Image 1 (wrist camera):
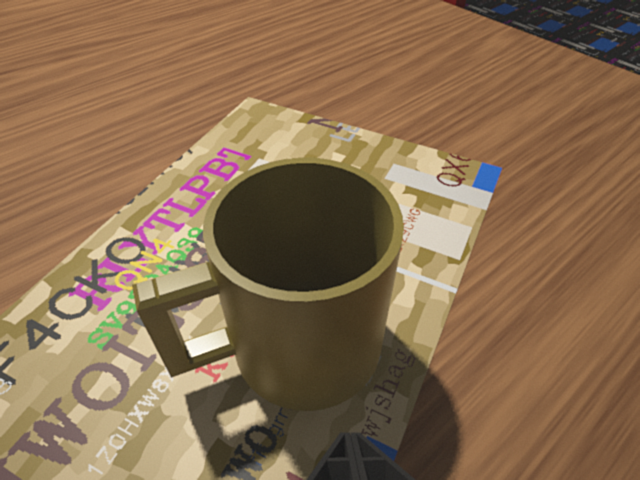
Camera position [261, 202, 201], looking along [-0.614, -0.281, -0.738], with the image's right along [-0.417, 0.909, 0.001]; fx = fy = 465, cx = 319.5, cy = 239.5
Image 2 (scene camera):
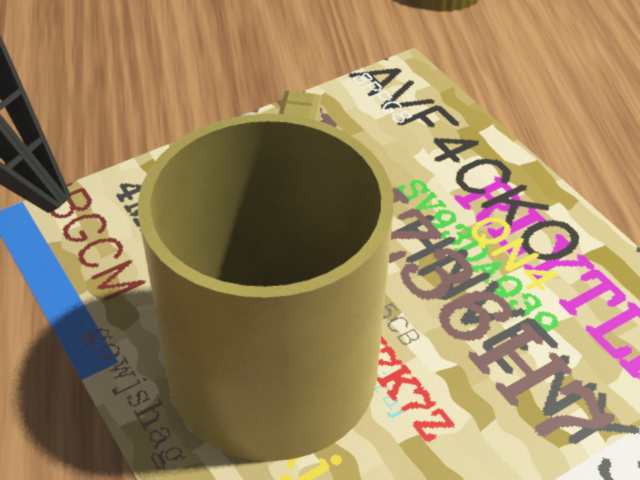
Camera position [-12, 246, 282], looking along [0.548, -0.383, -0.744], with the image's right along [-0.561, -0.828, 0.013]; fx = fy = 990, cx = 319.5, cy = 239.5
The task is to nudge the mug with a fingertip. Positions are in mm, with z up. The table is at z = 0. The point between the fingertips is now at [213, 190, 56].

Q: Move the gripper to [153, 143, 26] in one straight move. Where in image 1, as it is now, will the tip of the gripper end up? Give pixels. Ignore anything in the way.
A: [301, 301]

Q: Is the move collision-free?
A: No.

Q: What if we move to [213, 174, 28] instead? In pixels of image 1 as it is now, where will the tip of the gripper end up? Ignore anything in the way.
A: [305, 453]
